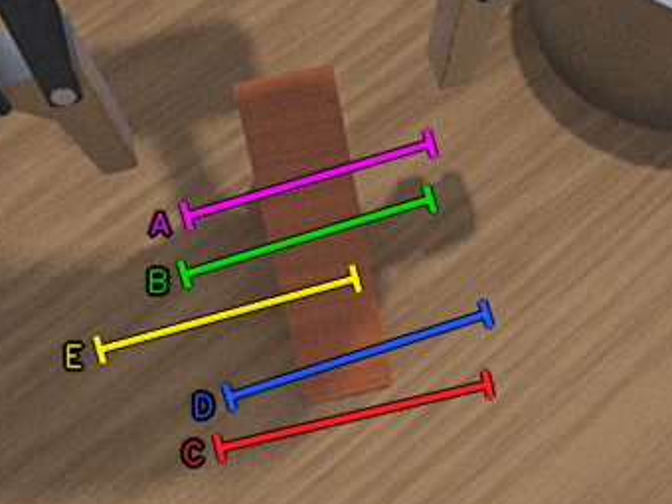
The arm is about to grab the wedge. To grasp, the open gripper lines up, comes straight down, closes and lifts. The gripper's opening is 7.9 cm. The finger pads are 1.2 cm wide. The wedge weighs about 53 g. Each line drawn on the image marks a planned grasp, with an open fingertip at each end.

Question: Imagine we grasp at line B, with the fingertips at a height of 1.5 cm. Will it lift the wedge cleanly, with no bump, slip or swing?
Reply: Yes.
